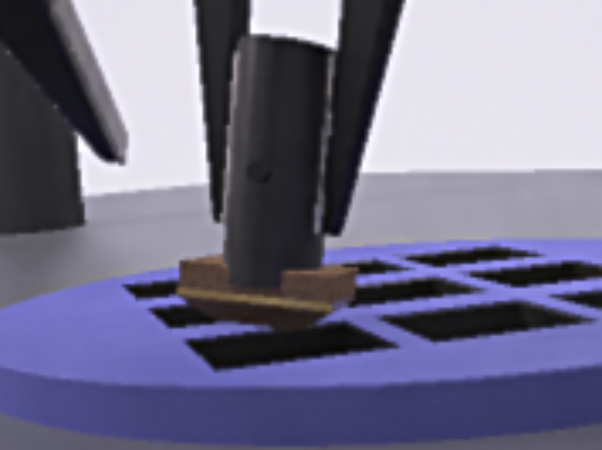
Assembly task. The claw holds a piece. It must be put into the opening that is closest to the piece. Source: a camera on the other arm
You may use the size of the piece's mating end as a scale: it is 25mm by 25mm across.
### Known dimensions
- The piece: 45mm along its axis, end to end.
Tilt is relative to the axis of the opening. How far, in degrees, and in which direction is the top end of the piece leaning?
9° to the right
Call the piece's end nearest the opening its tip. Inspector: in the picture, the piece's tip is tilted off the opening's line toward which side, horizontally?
Left
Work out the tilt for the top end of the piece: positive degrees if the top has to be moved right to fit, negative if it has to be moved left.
-9°
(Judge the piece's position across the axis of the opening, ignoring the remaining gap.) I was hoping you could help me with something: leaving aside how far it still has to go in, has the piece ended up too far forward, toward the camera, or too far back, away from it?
back
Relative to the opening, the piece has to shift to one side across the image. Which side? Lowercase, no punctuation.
right
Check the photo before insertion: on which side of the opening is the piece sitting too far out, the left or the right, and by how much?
The left, 2.6 mm
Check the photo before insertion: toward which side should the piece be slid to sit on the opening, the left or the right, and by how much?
The right, 2.6 mm
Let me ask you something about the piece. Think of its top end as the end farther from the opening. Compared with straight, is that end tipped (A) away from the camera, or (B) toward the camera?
A
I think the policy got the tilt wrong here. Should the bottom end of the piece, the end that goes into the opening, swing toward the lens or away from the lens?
away
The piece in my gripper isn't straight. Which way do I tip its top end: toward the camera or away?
Toward the camera.
